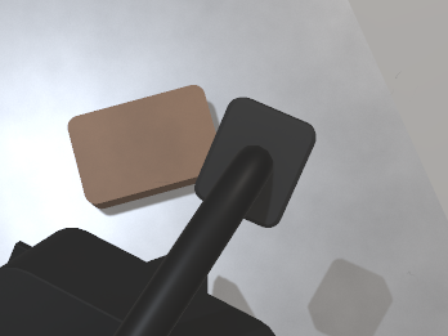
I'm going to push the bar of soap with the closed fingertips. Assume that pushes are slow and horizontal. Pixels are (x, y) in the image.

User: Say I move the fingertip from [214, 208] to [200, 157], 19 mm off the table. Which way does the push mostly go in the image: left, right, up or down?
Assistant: up

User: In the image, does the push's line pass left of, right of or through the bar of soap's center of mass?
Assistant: Right of it

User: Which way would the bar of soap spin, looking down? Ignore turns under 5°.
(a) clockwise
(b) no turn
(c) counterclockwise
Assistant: c
